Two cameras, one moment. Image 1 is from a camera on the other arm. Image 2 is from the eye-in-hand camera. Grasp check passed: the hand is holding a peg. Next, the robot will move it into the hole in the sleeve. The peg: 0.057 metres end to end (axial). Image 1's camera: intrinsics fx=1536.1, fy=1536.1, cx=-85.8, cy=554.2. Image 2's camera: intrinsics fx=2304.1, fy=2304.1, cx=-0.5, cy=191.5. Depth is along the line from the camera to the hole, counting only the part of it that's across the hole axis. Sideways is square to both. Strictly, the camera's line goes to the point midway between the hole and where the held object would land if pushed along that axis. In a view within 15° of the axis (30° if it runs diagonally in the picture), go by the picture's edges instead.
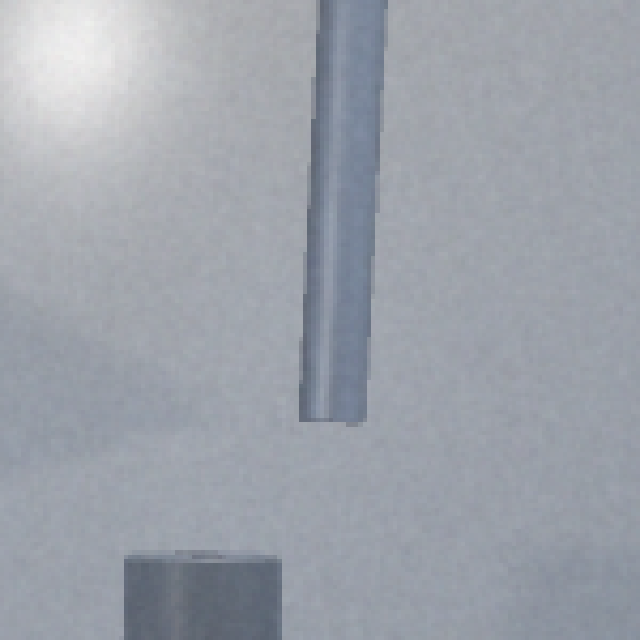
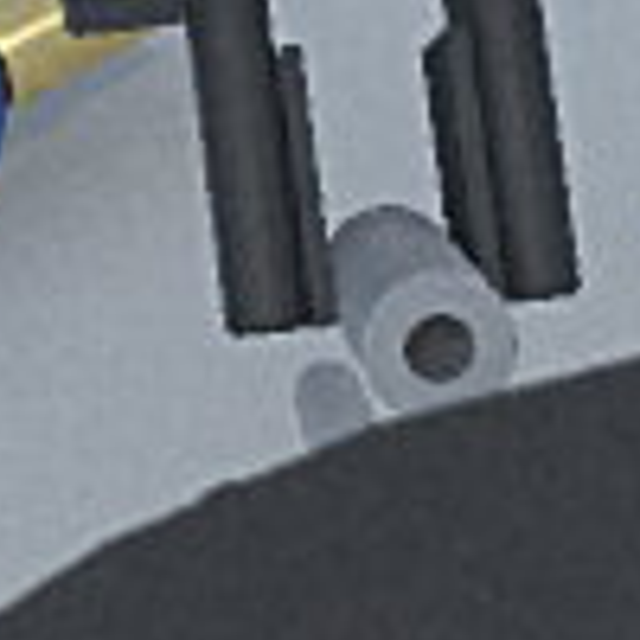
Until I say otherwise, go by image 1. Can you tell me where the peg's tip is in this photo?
(331, 422)
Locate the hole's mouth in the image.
(201, 554)
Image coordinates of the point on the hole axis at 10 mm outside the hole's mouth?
(202, 426)
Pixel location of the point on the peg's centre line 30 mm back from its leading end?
(351, 29)
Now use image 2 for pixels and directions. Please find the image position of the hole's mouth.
(439, 348)
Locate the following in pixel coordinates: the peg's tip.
(328, 393)
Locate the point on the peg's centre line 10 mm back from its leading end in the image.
(340, 428)
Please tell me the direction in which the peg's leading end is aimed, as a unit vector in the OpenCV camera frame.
[0.06, -0.16, 0.99]
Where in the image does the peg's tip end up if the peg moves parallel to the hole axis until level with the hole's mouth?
(312, 358)
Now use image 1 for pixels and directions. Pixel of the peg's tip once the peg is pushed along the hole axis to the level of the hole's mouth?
(330, 554)
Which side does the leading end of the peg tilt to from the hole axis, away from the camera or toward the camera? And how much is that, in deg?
away, 1.2°
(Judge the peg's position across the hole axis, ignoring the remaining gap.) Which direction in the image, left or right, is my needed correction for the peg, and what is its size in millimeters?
Left, 9.8 mm
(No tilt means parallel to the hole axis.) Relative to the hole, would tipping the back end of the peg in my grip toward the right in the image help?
No
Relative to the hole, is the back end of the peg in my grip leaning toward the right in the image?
Yes
